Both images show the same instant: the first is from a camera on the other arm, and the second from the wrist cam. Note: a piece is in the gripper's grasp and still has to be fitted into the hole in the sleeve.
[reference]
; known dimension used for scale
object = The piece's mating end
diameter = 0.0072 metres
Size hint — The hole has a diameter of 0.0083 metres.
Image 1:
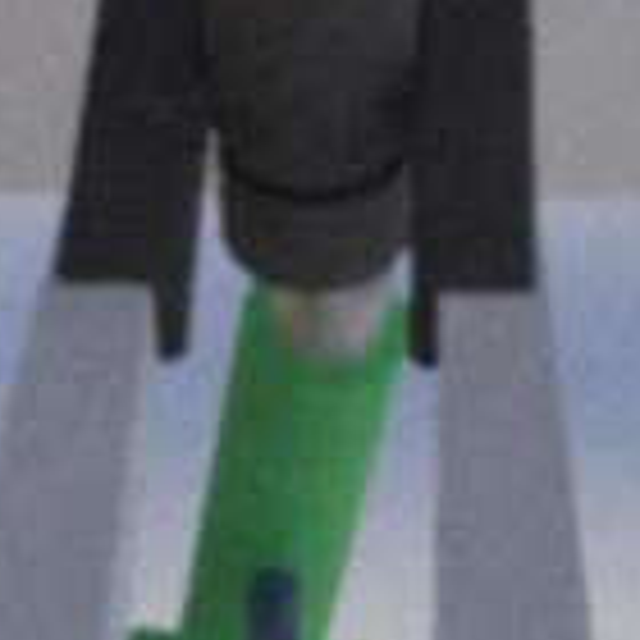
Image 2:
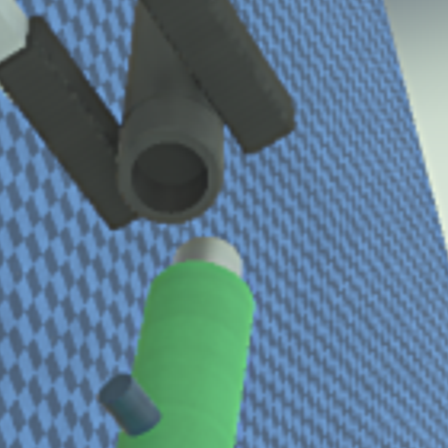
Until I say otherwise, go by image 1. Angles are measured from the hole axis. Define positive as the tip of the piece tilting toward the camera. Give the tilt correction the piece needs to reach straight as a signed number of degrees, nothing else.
-5.2
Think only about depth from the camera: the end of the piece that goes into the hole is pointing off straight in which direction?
Toward the camera
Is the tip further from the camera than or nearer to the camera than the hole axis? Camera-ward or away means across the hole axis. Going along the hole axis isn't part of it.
further
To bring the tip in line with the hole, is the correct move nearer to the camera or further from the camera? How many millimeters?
nearer, 6.2 mm
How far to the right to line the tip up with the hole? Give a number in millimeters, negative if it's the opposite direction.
-1.4
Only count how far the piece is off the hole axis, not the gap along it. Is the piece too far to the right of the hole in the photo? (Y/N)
Y
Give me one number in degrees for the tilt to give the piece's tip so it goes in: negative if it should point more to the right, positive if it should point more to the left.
+9.0°
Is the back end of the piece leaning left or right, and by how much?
Left, 9.0°
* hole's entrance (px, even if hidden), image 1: (316, 226)
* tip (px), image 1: (341, 257)
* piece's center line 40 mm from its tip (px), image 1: (259, 599)
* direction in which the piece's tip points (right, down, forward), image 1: [0.15, -0.72, -0.68]
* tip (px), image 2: (207, 262)
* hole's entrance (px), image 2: (169, 178)
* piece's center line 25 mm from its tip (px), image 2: (178, 430)
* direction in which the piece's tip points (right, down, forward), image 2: [0.13, -0.76, 0.63]
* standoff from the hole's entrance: 9.2 mm
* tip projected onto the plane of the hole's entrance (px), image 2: (209, 219)
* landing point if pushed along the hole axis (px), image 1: (339, 151)
